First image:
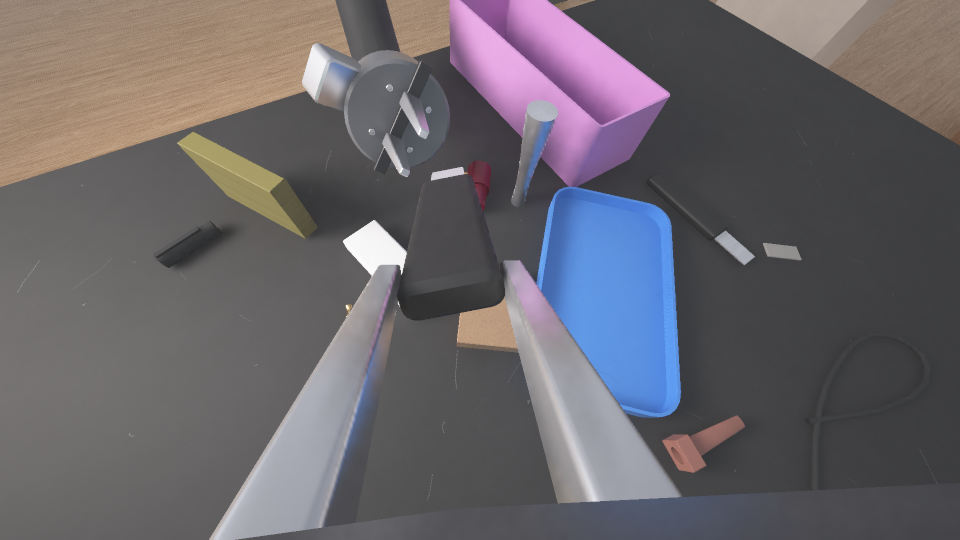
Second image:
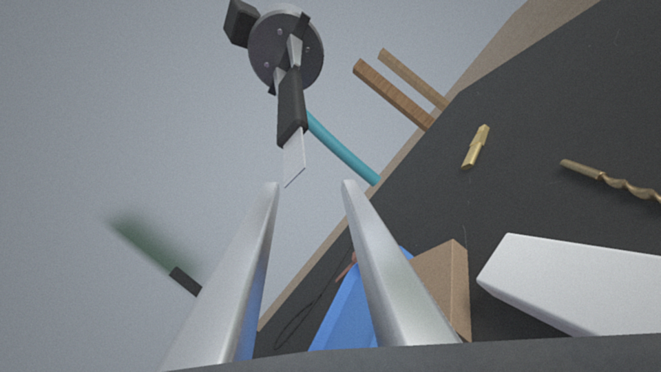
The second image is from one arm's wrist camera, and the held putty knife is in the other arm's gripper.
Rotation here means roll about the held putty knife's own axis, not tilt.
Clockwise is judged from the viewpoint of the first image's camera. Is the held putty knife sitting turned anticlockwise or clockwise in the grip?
anticlockwise
